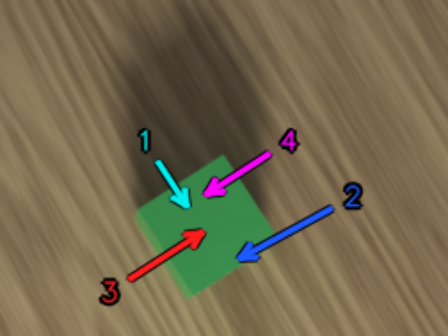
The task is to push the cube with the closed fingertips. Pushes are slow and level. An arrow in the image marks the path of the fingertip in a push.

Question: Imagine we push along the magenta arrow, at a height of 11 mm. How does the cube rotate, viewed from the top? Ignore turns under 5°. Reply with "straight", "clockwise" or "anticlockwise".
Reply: anticlockwise
